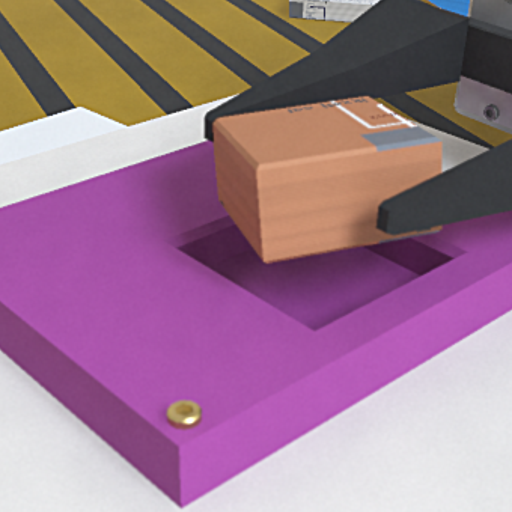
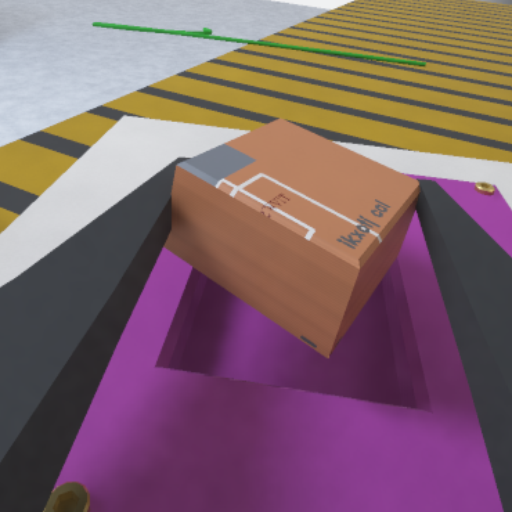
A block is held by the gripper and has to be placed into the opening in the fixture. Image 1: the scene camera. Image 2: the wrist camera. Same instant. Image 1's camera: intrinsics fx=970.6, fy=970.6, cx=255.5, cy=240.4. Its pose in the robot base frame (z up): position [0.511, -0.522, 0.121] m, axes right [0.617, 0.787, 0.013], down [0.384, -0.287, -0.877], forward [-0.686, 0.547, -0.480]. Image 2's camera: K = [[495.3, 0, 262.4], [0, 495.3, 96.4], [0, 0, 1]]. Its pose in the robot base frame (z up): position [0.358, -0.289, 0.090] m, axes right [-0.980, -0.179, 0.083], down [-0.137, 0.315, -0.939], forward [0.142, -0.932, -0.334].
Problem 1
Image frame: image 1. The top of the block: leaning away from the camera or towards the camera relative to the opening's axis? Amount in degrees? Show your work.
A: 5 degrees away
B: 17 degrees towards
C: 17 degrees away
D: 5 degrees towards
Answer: Bottom at [323, 217]
20 mm back along its center line: [319, 135]
If it were straight, that would be at [327, 138]
The difference has a component of 3.3 px away from the camera
At about 1.72 px/mm, that's 3.3 / 1.72 = 1.9 mm
Its top leans asin(1.9 / 20) = 5° that way, so its bottom points towards the camera
So: A
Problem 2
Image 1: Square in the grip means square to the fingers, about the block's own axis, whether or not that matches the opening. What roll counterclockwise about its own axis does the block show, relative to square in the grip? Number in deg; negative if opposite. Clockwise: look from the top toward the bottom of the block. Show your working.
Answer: Across its bottom, its midline runs from [243, 231] to [400, 204]
Square in the fingers, that would run from [262, 243] to [378, 194]
So it's rolled about 26° clockwise
So: -26
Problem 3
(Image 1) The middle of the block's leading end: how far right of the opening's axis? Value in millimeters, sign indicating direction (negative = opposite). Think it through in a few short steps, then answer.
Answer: Bottom at [323, 217], opening at [314, 246]
Gap along the axis ≈ 9.3 mm
Pushed straight in, it lands at [321, 252]
Its miss has a component of 7.3 px right
Scale that way ≈ 4.2 px/mm
Offset = 7.3 / 4.2 = 1.7 mm
So: 1.7
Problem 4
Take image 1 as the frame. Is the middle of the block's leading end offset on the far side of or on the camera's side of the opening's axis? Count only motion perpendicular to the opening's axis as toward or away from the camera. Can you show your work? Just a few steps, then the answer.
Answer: Image 1: bottom at [323, 217], opening at [314, 246]
Image 2: bottom at [287, 254], opening at [297, 292]
Let g be the gap along the axis, d the offset away from image 1's camera, and s the offset to the right in image 1
s ≈ 1.7 mm
In image 1 it looks 6.7 mm out along the axis: 0.88 g + 0.48 d = 6.7
In image 2 it looks 7.7 mm out along the axis: 0.76 g - 0.45 d - 0.47 s = 7.7
Solving: g = 9.3 mm, d = -3.1 mm
So: Camera's side
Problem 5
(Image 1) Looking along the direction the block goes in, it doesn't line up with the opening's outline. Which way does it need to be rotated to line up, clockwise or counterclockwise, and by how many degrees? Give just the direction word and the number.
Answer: counterclockwise 26
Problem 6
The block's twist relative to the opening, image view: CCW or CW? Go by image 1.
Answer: CW
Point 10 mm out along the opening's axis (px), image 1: [316, 208]
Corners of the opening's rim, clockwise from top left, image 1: [174, 241], [314, 185], [456, 251], [314, 323]
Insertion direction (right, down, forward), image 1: [-0.01, 0.88, 0.48]
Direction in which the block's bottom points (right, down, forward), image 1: [0.07, 0.92, 0.39]
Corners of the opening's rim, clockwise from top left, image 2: [217, 221], [387, 245], [419, 401], [167, 360]
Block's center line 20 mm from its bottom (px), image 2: [308, 179]
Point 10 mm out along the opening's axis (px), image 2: [301, 256]
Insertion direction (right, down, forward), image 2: [-0.08, 0.94, 0.33]
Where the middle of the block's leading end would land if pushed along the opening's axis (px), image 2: [283, 287]
